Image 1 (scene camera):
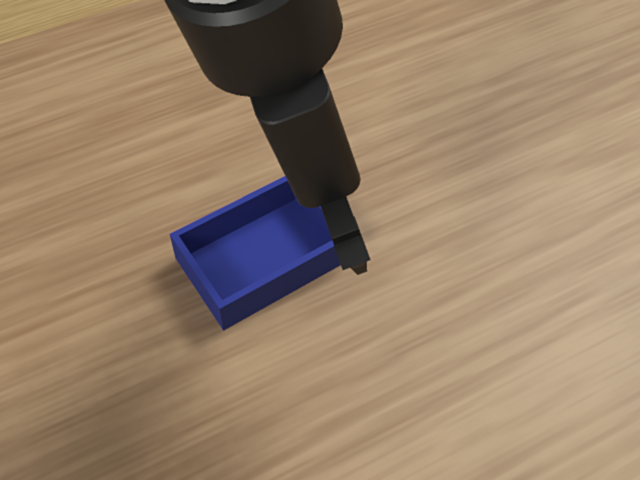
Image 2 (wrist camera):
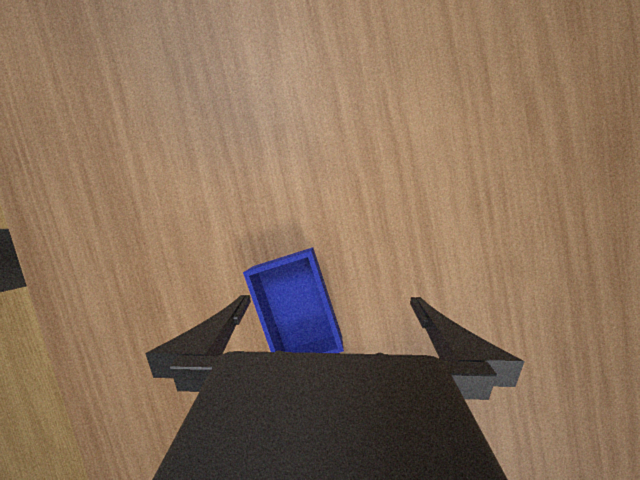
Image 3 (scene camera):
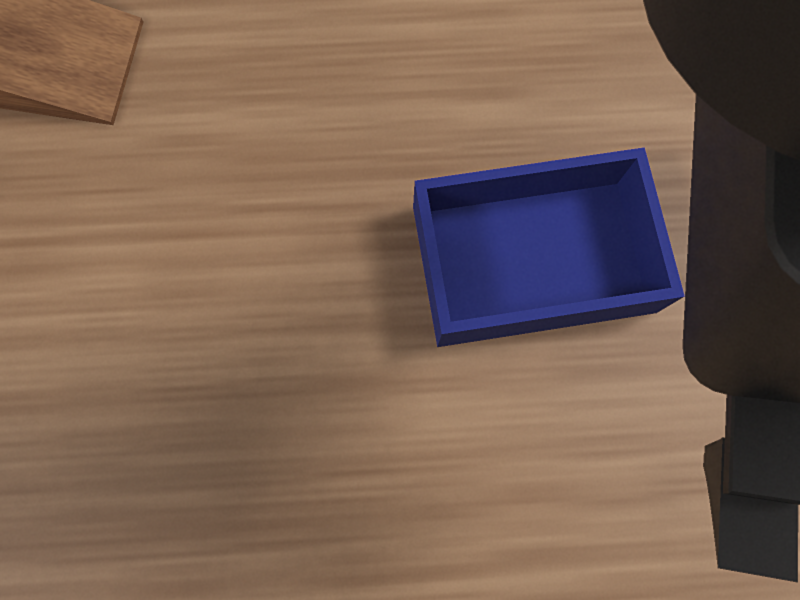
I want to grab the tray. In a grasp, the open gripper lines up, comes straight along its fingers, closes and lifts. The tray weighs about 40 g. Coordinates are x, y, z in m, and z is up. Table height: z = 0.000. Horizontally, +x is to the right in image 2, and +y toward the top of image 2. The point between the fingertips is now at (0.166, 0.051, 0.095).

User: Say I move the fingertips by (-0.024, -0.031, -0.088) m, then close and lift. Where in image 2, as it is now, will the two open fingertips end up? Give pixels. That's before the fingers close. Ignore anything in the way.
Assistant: (256, 299) and (351, 300)

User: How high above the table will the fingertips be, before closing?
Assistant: 0.007 m

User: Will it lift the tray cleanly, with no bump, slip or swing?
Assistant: Yes

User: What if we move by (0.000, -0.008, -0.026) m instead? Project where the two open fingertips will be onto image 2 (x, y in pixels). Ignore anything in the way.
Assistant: (263, 297) and (396, 298)

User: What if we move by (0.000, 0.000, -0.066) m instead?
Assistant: (276, 272) and (383, 272)

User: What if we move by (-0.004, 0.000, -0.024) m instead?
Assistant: (256, 286) and (391, 287)

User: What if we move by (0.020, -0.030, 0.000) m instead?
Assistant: (286, 349) and (444, 352)
